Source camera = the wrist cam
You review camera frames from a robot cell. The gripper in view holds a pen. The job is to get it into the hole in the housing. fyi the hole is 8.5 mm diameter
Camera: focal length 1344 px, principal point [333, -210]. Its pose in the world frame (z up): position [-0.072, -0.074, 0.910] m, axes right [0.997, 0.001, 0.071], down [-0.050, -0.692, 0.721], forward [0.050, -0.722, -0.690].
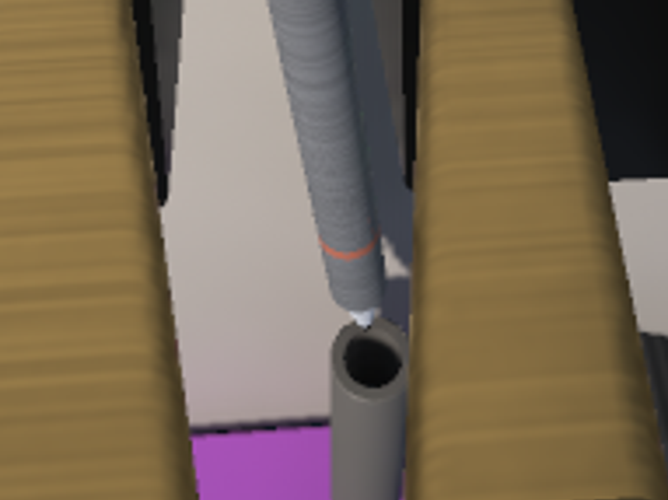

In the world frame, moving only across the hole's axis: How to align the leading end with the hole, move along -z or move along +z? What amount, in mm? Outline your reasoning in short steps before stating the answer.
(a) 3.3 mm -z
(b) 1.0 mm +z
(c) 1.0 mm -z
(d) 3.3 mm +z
Move right ≈ 1.1 mm, along [0.99, 0.00, 0.14]
Move to the far side ≈ -3.2 mm, along [0.14, 0.00, -0.99]
z: 1.1 × 0.14 + -3.2 × -0.99 = 3.3 mm
Final answer: d
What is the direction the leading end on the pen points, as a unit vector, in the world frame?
[0.09, -1.00, 0.02]
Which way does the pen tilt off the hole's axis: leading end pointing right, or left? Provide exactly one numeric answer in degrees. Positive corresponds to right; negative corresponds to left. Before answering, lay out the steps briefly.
Leading end at [366, 328]
50 mm back along its center line: [335, 153]
If it were straight, that would be at [374, 159]
The difference has a component of 39.9 px left
At about 8.42 px/mm, that's 39.9 / 8.42 = 4.7 mm
Its tail end leans asin(4.7 / 50) = 5° that way, so its leading end points right
Final answer: 5
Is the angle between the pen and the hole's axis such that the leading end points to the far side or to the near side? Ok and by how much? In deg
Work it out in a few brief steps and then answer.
Leading end at [366, 328]
50 mm back along its center line: [335, 153]
If it were straight, that would be at [374, 159]
The difference has a component of 3.7 px to the far side
At about 7.67 px/mm, that's 3.7 / 7.67 = 0.5 mm
Its tail end leans asin(0.5 / 50) = 1° that way, so its leading end points to the near side
Final answer: 1° to the near side
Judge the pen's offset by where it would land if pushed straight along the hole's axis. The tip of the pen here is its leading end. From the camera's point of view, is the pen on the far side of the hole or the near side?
The far side
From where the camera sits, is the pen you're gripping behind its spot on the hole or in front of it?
Behind
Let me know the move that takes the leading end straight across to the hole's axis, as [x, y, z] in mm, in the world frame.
[0.6, 0.0, 3.4]
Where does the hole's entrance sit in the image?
[372, 358]
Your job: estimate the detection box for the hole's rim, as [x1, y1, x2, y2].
[343, 328, 402, 388]
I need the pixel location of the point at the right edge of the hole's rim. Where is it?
[402, 360]
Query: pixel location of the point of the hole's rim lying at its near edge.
[371, 388]
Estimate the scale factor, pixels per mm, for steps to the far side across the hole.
7.0
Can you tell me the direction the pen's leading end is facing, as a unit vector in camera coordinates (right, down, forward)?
[0.09, 0.70, 0.71]
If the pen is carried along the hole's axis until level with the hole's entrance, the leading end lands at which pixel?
[366, 335]
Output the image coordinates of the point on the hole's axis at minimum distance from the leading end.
[373, 351]
